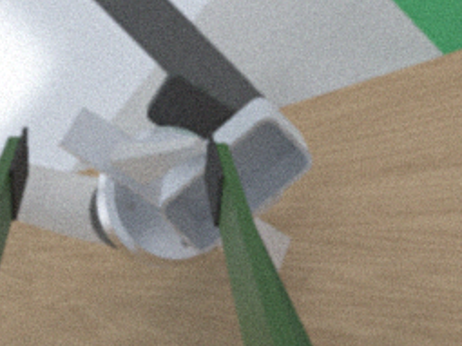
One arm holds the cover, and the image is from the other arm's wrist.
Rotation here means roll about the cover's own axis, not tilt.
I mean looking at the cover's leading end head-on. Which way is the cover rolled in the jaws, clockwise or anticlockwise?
Clockwise

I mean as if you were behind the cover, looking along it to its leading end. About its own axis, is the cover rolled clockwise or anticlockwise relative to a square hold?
Anticlockwise

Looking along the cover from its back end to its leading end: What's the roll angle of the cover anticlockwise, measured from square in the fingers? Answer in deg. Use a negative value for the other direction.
13
